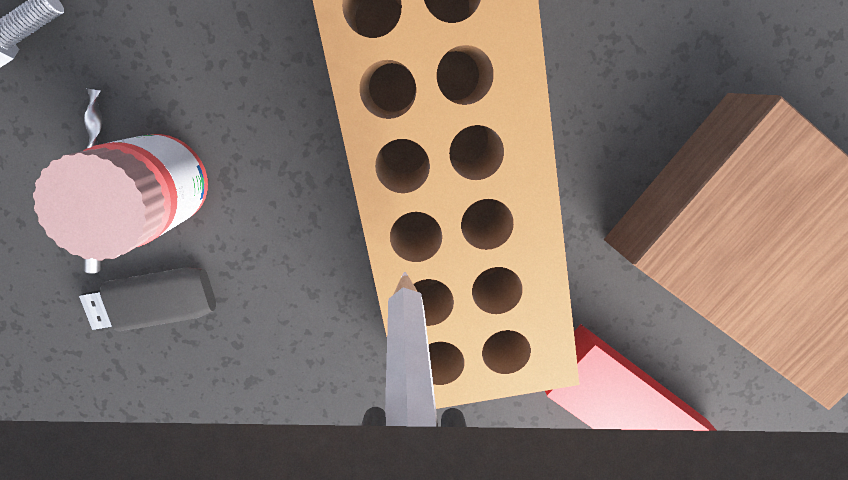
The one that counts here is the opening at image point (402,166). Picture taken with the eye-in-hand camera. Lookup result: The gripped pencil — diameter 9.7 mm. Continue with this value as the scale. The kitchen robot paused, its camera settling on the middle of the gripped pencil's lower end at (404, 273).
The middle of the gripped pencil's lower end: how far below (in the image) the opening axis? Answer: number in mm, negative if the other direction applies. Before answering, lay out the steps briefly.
Leading end at (404, 273), opening at (402, 166)
Gap along the axis ≈ 7.7 mm
Pushed straight in, it lands at (405, 264)
Its miss has a component of 98.1 px toward the bottom of the picture
Scale that way ≈ 3.25 px/mm
Offset = 98.1 / 3.25 = 30.2 mm
So: 30.2
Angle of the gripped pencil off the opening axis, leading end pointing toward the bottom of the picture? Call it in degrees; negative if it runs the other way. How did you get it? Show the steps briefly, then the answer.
Leading end at (404, 273)
50 mm back along its center line: (409, 363)
If it were straight, that would be at (401, 358)
The difference has a component of 4.8 px toward the bottom of the picture
At about 4.37 px/mm, that's 4.8 / 4.37 = 1.1 mm
Its back end leans asin(1.1 / 50) = 1° that way, so its leading end points toward the top of the picture
So: -1
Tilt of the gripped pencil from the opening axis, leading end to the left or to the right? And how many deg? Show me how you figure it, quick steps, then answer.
Leading end at (404, 273)
50 mm back along its center line: (409, 363)
If it were straight, that would be at (401, 358)
The difference has a component of 7.7 px to the right
At about 4.9 px/mm, that's 7.7 / 4.9 = 1.6 mm
Its back end leans asin(1.6 / 50) = 2° that way, so its leading end points to the left
So: 2° left
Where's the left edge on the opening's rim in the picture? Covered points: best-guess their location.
(375, 166)
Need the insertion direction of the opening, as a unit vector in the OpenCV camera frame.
[-0.02, -0.29, 0.96]
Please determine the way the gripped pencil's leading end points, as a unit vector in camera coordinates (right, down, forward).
[-0.05, -0.31, 0.95]
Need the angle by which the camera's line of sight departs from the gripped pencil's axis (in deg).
22
